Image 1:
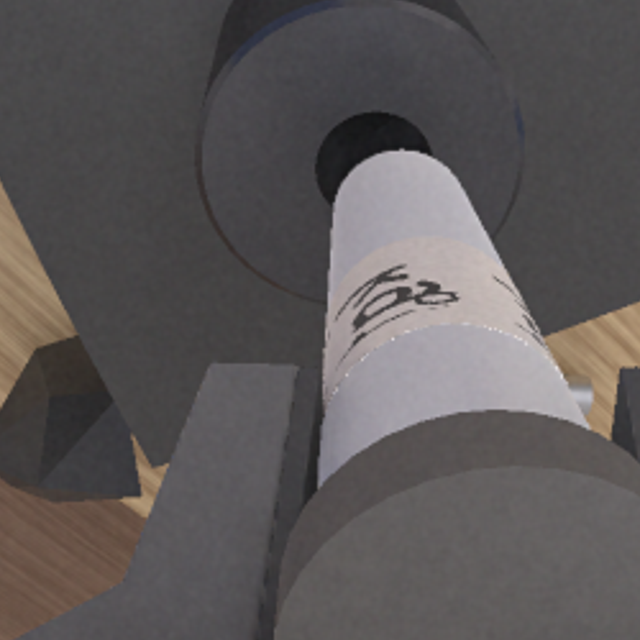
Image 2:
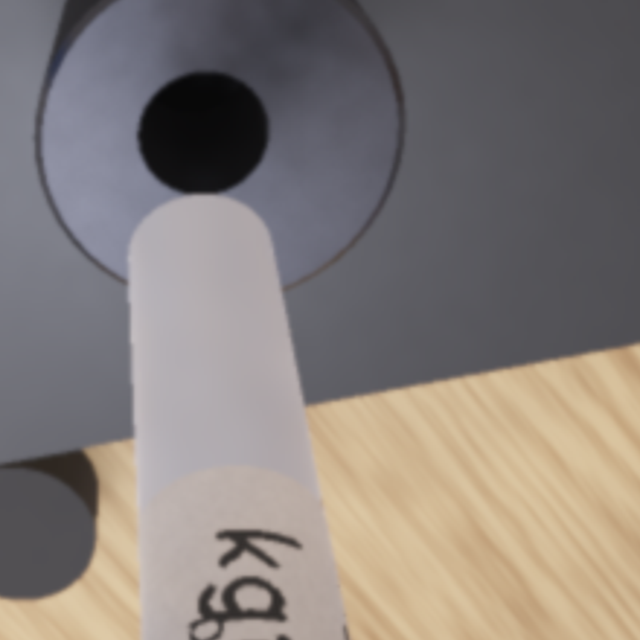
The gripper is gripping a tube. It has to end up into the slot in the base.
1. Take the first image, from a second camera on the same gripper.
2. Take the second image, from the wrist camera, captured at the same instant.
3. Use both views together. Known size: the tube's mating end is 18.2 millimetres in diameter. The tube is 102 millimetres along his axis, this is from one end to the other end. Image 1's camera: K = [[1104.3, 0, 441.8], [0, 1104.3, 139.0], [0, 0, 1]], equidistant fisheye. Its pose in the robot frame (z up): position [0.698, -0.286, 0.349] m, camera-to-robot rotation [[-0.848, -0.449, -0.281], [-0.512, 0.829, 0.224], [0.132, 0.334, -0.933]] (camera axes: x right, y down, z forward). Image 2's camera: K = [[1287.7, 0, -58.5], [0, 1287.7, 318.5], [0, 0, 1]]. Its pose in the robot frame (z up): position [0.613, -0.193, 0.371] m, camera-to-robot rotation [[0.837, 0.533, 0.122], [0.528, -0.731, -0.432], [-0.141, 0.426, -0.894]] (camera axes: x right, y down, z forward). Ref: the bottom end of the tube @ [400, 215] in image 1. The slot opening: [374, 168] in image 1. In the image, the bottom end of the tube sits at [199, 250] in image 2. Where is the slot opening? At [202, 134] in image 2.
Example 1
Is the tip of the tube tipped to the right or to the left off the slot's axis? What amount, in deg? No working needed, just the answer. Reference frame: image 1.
Right, 1°
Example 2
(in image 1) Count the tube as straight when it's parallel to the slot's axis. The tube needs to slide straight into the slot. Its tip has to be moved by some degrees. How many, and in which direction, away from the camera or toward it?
12 degrees, toward the camera.
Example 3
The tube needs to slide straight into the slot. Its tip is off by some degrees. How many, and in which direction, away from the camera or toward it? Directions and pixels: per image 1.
12 degrees, away from the camera.
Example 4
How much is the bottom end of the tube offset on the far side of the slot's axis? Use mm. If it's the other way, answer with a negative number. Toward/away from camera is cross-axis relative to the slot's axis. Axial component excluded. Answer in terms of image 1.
-5.3
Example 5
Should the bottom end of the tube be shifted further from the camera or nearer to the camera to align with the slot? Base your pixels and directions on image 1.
Further
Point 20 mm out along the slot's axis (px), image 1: [384, 216]
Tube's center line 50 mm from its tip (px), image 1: [426, 332]
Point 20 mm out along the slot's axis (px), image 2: [208, 178]
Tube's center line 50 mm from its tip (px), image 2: [231, 530]
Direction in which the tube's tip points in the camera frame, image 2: [0.10, -0.60, 0.80]
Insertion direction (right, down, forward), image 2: [0.14, -0.43, 0.89]
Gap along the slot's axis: 32.6 mm
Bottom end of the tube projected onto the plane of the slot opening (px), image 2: [191, 169]
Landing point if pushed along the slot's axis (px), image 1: [381, 135]
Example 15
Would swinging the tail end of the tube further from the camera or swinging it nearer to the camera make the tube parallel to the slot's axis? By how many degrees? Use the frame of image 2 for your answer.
Nearer, 12°
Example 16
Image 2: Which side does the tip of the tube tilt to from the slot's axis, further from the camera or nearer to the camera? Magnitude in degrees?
Nearer, 12°
